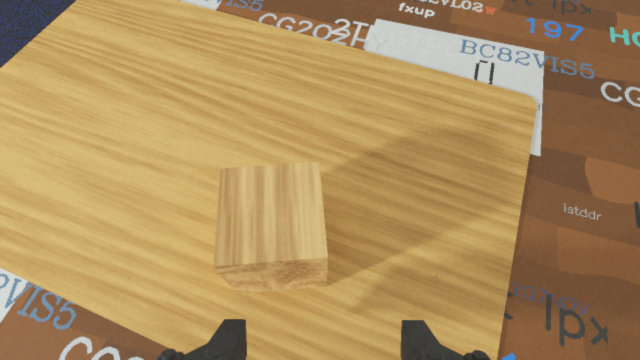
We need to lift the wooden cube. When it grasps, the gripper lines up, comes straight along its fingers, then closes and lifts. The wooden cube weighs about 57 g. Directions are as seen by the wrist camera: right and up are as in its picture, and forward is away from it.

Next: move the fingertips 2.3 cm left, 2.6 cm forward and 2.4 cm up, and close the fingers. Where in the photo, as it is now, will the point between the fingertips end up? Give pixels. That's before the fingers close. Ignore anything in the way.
(274, 263)

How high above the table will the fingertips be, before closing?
1.9 cm

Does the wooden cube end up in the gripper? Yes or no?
Yes

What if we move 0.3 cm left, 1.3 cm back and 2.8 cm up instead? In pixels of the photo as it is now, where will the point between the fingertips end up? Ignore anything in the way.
(315, 275)

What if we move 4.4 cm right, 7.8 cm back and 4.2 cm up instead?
(547, 288)
